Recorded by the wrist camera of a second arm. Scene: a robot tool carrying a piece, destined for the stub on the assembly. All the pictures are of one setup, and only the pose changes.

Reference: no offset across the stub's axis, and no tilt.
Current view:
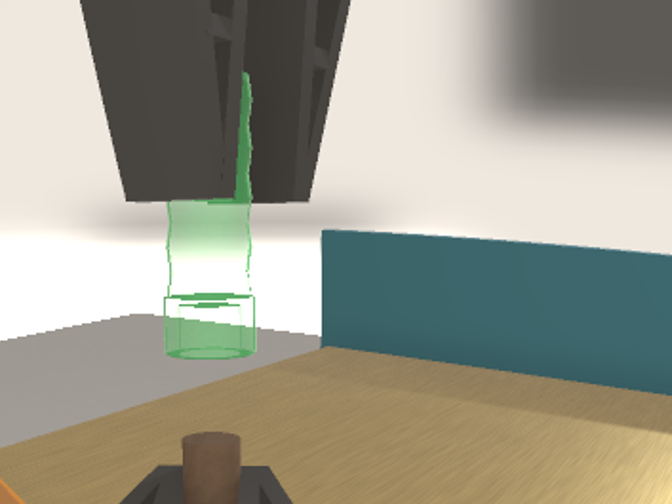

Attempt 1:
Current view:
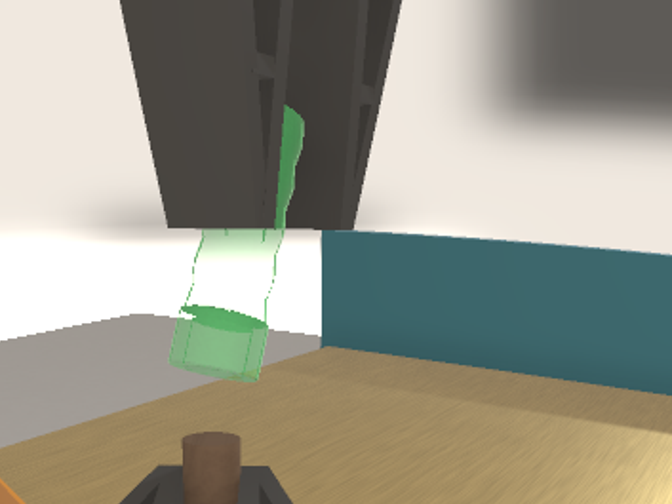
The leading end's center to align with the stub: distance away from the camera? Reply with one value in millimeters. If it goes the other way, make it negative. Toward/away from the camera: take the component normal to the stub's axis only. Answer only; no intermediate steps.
+1.4

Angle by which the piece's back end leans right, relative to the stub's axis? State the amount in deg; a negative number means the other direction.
+12

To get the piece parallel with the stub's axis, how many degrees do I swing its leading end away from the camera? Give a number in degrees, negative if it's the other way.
+15

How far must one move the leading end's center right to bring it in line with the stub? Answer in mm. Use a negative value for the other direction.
-0.4

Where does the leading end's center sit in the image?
(212, 372)

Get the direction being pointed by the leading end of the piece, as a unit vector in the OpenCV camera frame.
[-0.19, 0.97, -0.11]

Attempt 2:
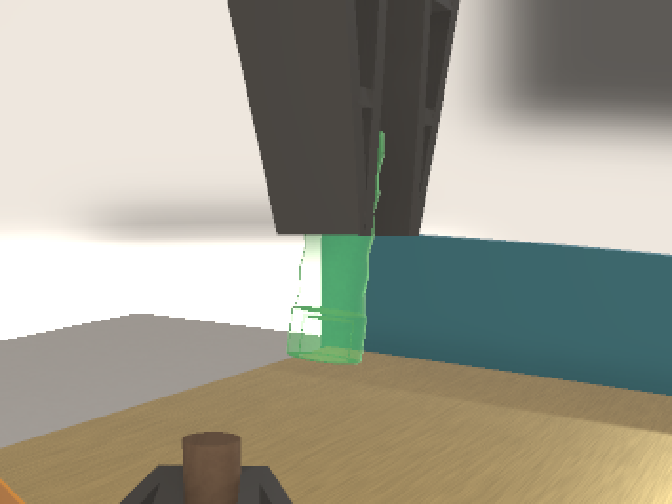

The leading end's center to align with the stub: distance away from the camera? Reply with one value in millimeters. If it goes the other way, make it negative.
-28.4

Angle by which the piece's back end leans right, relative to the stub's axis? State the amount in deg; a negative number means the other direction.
+7

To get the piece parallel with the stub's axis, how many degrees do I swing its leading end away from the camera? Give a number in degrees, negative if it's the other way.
+1

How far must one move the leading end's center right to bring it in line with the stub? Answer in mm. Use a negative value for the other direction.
-20.2

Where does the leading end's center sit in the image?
(323, 357)

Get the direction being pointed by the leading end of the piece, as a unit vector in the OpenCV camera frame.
[-0.11, 0.98, 0.15]

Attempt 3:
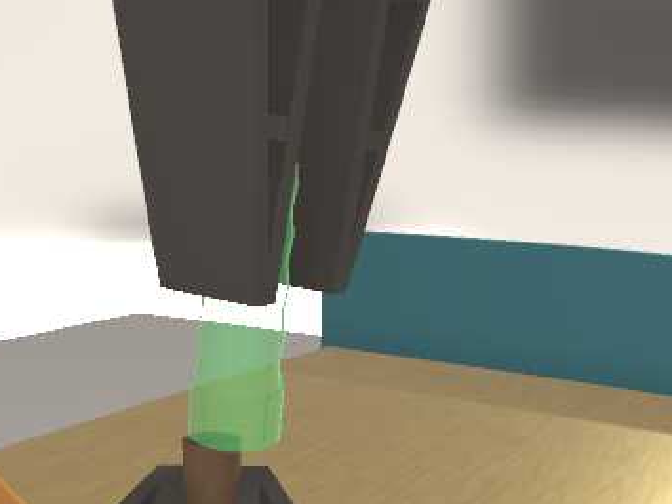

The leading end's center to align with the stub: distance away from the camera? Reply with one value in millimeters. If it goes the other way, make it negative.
+3.2

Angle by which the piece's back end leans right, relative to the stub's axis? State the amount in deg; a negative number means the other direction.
+4

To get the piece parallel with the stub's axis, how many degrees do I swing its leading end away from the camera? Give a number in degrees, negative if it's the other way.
-6

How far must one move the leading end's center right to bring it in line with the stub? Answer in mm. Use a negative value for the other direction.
-3.7

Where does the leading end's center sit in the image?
(233, 436)

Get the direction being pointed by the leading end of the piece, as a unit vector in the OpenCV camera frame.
[-0.08, 0.96, 0.26]

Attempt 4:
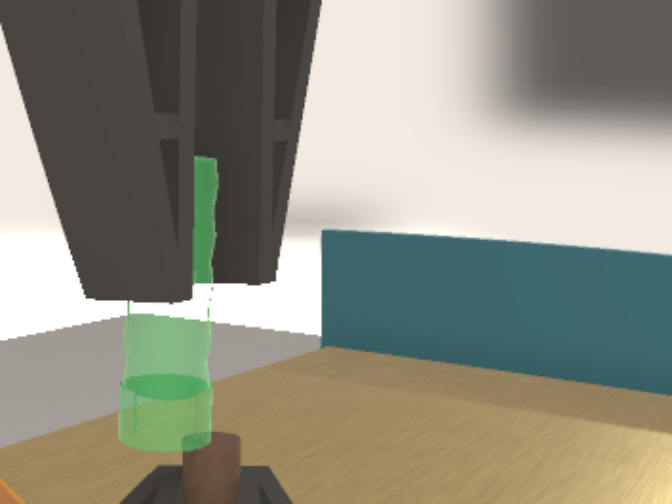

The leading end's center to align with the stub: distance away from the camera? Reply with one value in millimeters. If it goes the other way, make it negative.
+2.7

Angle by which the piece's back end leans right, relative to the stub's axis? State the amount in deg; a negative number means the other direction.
+3

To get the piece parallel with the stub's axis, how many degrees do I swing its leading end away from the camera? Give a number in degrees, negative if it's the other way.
-2

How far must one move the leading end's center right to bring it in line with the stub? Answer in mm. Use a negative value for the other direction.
+7.6

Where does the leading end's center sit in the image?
(164, 439)

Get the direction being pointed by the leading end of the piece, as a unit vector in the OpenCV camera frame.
[-0.06, 0.98, 0.20]

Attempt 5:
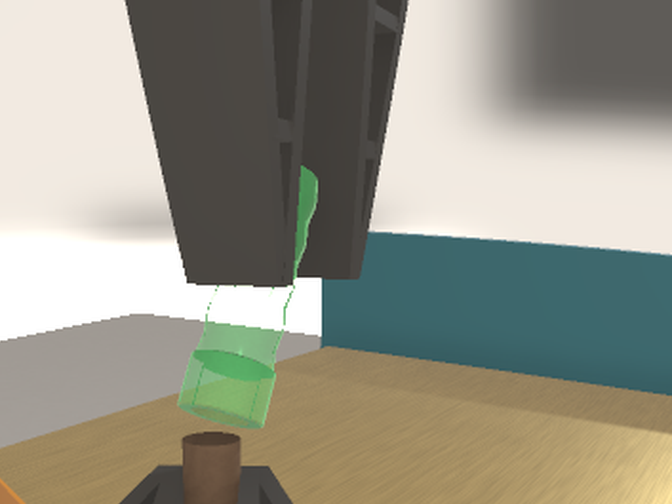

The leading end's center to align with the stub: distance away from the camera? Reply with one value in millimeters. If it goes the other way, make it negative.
-1.8

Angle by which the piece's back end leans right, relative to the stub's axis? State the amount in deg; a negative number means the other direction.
+15

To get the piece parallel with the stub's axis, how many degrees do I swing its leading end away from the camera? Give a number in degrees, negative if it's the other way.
+21

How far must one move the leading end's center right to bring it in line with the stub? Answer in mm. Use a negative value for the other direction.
-1.5

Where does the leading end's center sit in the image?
(219, 416)

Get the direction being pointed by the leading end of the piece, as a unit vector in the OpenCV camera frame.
[-0.24, 0.95, -0.21]

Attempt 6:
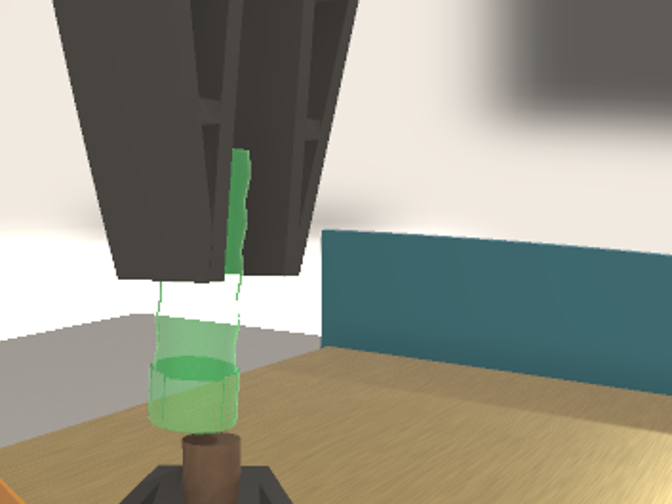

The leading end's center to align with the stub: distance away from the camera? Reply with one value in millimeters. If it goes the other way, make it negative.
-2.3

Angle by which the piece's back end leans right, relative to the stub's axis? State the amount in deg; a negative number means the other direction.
+4

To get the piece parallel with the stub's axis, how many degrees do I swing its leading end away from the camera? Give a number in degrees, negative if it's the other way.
-5

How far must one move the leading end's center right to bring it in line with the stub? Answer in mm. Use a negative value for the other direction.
+3.1

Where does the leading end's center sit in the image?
(192, 420)

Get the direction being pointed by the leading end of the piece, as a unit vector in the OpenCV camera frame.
[-0.08, 0.97, 0.24]

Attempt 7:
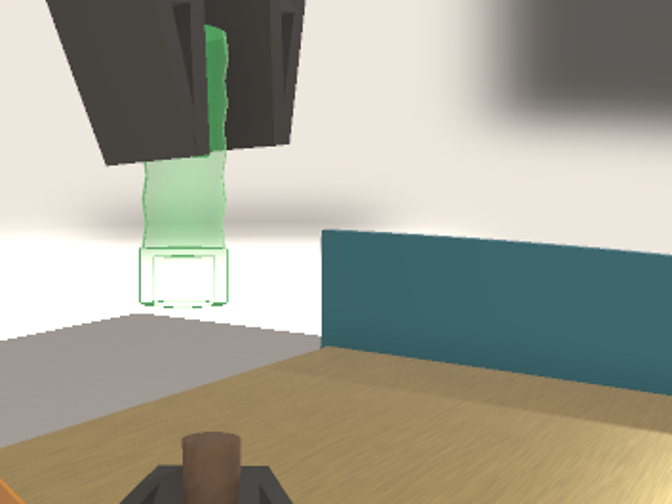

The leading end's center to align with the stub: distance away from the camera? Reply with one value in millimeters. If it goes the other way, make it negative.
-3.4

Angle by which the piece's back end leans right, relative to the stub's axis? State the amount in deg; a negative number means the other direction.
+1

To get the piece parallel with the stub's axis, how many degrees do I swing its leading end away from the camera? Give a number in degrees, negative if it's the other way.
-1

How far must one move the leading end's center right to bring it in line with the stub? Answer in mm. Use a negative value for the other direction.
+4.2

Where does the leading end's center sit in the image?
(183, 303)

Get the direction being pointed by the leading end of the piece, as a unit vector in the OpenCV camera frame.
[-0.01, 0.98, 0.18]
